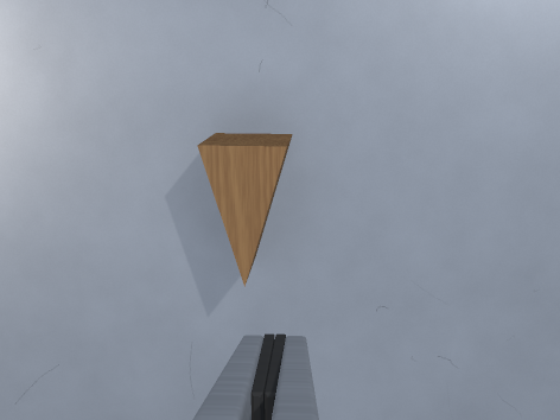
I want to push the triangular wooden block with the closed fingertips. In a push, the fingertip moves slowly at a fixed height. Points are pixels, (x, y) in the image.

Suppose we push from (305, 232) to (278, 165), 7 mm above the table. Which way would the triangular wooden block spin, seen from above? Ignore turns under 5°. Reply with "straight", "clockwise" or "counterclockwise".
counterclockwise
